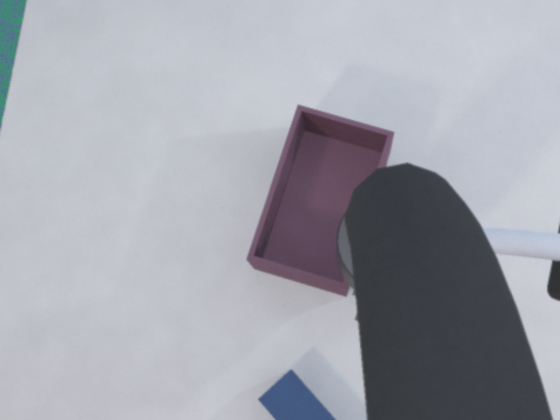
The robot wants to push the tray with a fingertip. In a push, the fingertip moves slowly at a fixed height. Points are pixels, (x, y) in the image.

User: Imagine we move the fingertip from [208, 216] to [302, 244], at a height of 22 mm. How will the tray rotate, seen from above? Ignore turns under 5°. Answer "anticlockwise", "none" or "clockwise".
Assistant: anticlockwise
